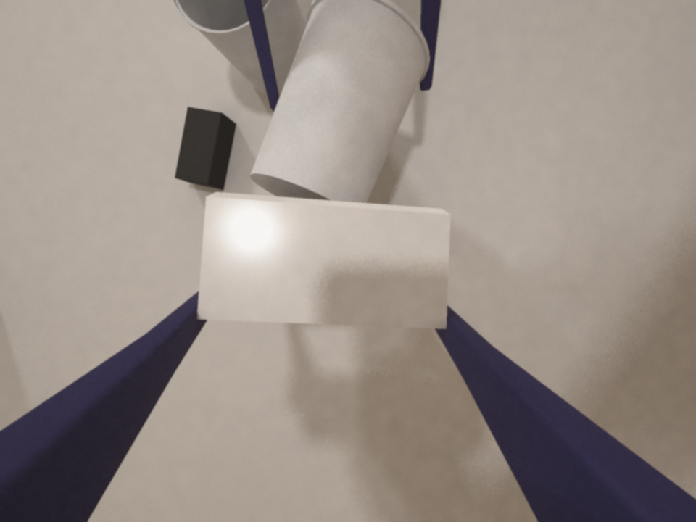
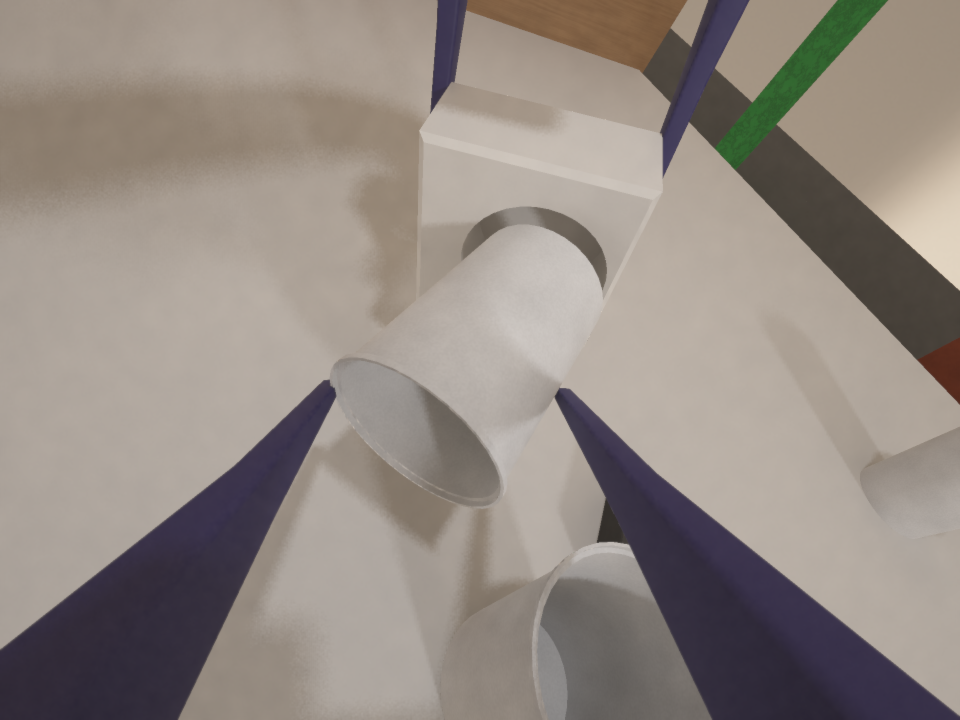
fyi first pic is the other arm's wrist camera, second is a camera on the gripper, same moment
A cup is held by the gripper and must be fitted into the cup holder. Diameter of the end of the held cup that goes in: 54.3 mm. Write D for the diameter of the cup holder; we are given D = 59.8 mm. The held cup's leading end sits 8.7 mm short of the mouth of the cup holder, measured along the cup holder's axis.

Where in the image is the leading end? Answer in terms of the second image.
(536, 288)

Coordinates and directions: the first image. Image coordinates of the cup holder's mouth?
(312, 219)

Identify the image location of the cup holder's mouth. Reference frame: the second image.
(531, 271)

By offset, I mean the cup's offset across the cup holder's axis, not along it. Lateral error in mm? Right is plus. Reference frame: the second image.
3.8 mm

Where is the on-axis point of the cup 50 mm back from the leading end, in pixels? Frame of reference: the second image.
(469, 369)

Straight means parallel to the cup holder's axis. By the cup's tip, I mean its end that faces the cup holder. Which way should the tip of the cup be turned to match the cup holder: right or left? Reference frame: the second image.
Left

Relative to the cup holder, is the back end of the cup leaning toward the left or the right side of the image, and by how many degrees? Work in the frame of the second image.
Toward the left side, 18 degrees

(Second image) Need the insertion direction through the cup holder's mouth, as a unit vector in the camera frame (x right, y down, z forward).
[0.23, -0.77, 0.60]

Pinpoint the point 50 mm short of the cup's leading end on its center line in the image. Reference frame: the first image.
(343, 106)

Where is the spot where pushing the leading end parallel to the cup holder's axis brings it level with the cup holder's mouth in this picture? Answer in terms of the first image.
(304, 219)

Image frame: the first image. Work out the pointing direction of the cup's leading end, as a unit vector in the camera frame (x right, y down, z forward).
[-0.37, 0.93, -0.06]

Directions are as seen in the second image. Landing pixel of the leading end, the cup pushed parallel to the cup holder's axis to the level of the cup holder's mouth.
(540, 273)

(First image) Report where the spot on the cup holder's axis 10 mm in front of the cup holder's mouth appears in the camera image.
(313, 198)

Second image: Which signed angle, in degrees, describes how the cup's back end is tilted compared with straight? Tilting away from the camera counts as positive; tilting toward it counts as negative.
-2°

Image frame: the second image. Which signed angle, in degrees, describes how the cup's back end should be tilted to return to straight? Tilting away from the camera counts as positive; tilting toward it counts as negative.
+2°

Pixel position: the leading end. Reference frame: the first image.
(305, 200)

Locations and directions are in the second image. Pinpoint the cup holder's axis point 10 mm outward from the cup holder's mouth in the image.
(527, 287)
